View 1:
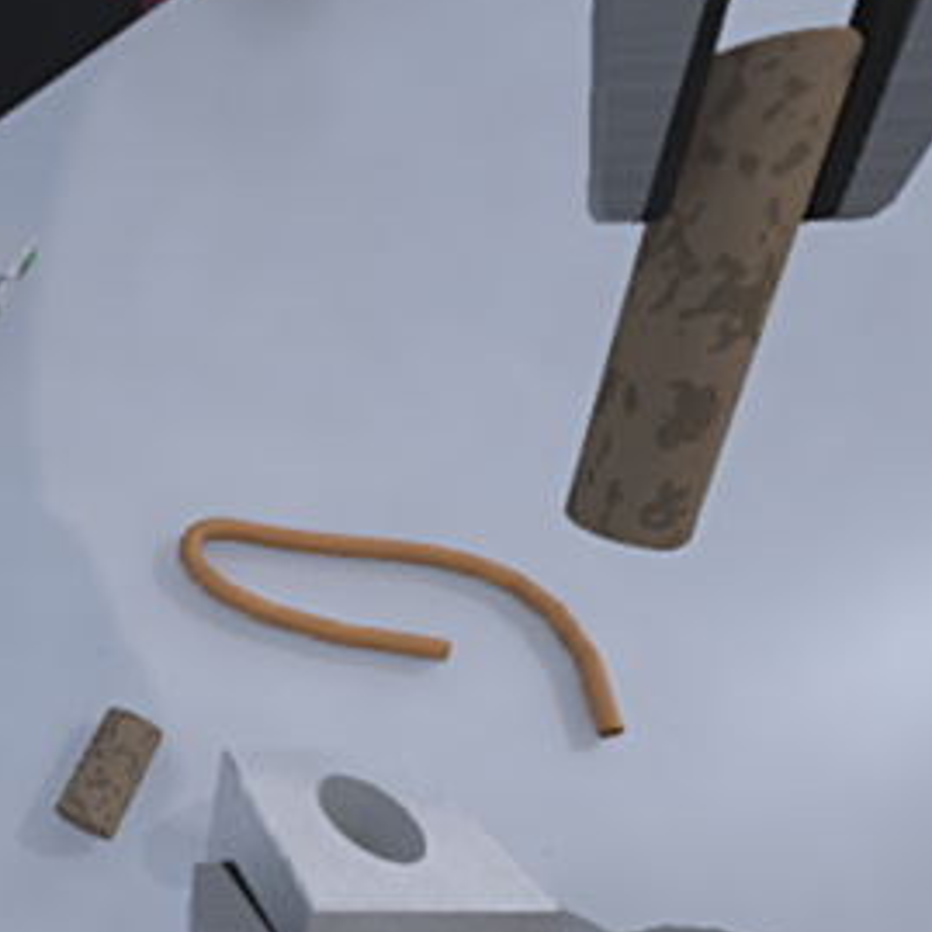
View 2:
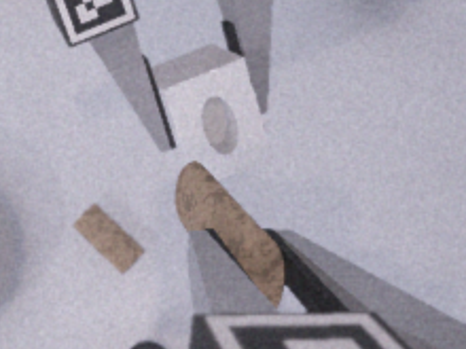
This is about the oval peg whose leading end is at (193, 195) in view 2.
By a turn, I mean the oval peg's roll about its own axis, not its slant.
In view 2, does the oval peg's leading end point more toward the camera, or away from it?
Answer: Away

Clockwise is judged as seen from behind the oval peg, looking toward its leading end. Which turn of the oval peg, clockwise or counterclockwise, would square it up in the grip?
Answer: Clockwise
